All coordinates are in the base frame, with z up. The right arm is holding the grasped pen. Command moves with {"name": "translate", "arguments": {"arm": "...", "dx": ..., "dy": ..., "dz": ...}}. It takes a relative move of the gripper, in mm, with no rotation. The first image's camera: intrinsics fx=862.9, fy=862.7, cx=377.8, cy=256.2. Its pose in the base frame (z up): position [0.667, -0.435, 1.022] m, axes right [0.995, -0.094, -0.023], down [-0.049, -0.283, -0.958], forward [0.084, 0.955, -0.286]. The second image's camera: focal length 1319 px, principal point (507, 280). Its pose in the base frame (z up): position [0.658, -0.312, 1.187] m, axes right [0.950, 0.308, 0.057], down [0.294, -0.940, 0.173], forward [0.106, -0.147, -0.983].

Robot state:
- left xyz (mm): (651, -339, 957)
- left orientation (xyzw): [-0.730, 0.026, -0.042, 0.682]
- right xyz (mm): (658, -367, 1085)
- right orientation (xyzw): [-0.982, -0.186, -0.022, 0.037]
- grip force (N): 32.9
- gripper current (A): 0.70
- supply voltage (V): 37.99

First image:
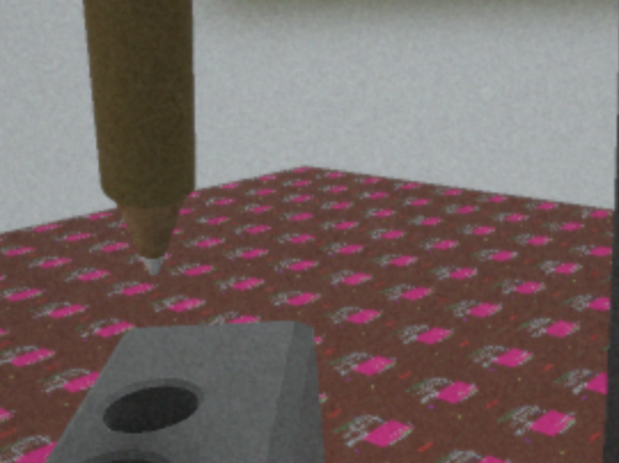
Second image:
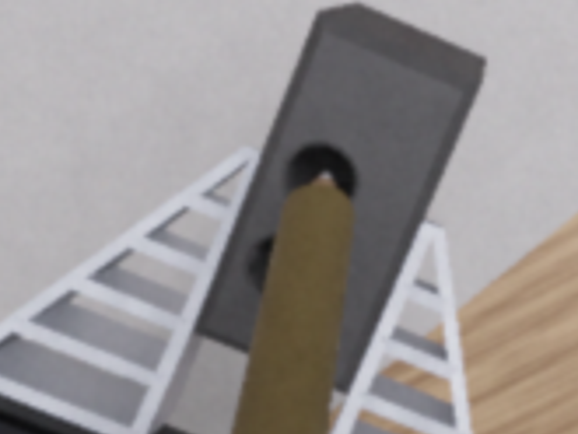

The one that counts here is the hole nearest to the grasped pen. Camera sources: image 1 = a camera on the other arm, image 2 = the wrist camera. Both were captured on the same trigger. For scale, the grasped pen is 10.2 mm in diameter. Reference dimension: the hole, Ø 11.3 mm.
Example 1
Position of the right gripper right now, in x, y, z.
(658, -367, 1085)
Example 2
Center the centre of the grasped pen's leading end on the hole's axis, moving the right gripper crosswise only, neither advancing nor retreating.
{"name": "translate", "arguments": {"arm": "right", "dx": -2, "dy": -4, "dz": 0}}
